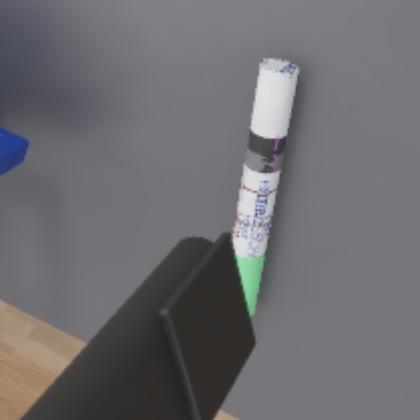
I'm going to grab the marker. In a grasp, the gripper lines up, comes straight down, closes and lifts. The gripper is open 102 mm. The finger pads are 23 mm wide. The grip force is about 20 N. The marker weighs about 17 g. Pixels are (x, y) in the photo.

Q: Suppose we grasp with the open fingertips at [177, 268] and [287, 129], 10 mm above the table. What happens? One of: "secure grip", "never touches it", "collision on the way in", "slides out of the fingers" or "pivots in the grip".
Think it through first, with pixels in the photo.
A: Way in: a finger hits the marker at [265, 119].
Answer: collision on the way in
